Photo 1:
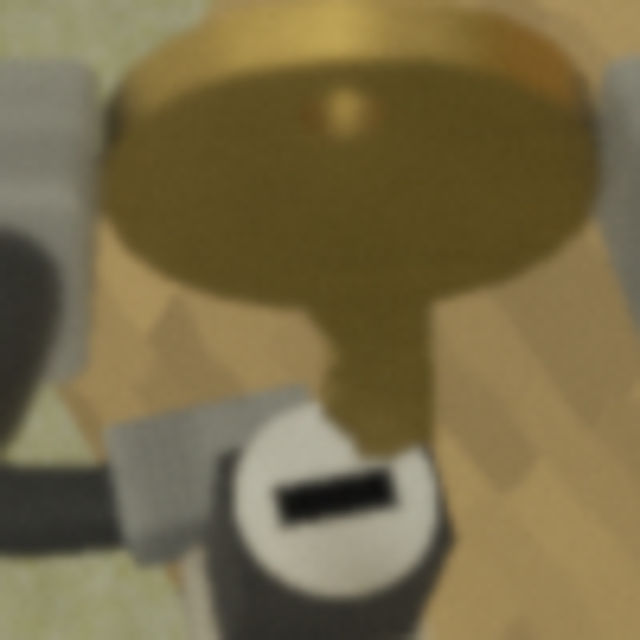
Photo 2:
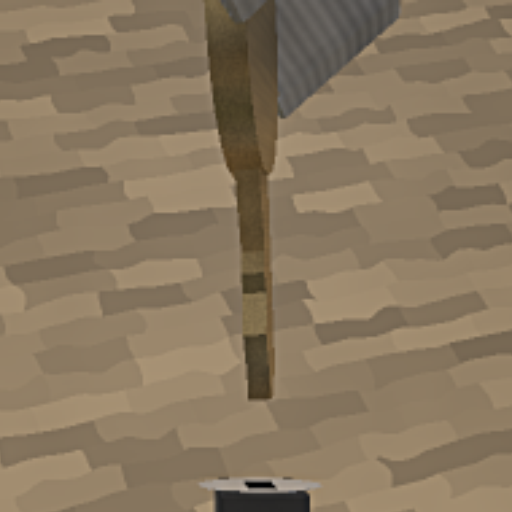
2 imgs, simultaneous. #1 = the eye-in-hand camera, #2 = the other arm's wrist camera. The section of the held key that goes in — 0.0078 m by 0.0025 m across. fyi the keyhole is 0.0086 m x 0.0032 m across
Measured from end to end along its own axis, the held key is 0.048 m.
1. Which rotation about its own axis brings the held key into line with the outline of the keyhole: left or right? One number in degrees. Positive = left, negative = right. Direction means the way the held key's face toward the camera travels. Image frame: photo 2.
-11
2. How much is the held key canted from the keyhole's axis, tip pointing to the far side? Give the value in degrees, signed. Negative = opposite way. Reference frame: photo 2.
+8
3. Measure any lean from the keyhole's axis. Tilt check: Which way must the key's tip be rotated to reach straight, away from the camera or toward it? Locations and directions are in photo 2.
The tip must be rotated 8° toward the camera.
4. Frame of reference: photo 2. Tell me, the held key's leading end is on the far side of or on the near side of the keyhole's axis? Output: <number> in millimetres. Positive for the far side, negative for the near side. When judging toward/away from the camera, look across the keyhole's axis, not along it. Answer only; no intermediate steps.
+2
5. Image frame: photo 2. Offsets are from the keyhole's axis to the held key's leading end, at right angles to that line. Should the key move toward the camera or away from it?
toward
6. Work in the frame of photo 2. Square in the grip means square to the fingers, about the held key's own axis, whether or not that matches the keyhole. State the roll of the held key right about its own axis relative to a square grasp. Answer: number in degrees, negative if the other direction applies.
0
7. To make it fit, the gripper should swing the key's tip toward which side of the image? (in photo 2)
Left
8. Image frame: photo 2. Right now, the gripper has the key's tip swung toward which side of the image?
Right
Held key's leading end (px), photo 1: (376, 443)
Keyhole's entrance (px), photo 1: (336, 497)
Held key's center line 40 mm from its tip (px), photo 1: (343, 114)
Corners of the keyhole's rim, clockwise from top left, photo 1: (269, 486), (390, 464), (402, 508), (280, 530)
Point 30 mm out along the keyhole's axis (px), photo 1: (385, 314)
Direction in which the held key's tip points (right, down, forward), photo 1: [0.11, 0.53, 0.84]
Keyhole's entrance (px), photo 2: (259, 485)
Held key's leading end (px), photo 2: (260, 398)
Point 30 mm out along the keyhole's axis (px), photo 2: (265, 192)
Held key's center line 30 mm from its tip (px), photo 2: (247, 86)
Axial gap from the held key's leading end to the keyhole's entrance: 9 mm
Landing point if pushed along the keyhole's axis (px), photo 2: (259, 483)
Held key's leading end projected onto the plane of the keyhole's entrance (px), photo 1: (361, 493)
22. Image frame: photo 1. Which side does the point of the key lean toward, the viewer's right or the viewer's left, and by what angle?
The viewer's right, 9°
